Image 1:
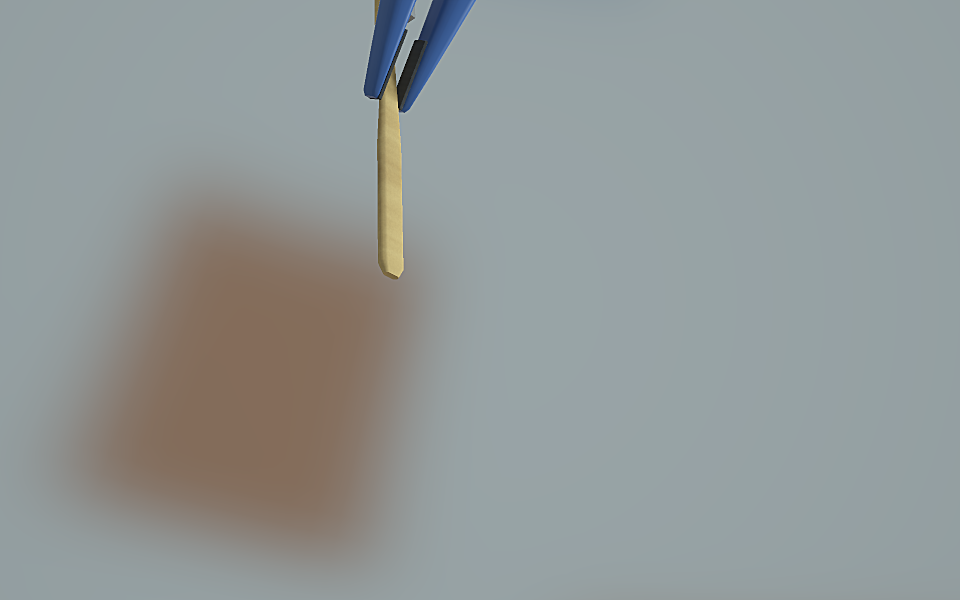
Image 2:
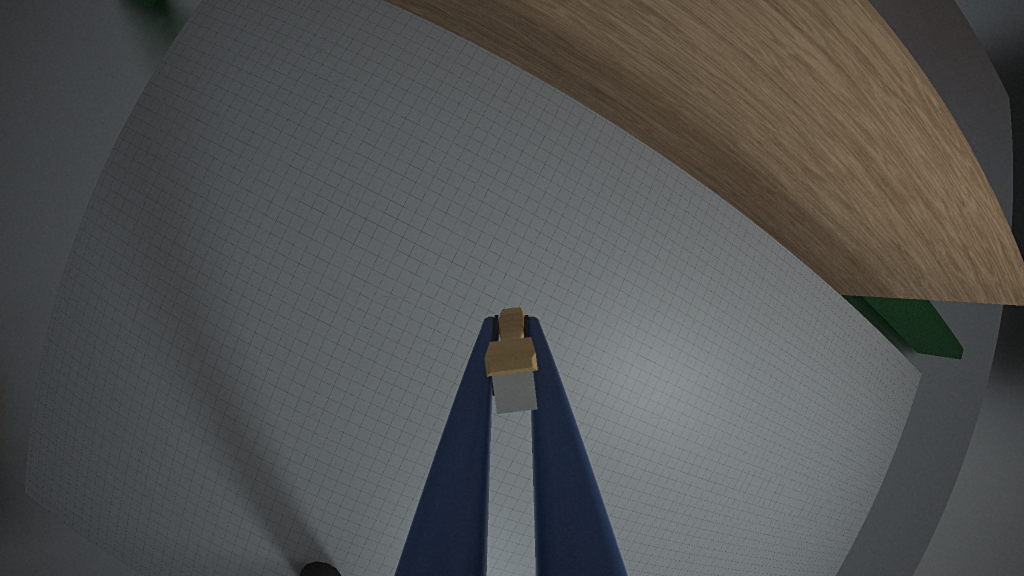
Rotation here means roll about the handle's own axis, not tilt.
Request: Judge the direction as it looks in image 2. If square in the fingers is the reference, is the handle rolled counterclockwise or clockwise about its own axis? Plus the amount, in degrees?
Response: counterclockwise, 7 degrees
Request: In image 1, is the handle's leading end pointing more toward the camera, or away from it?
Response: toward
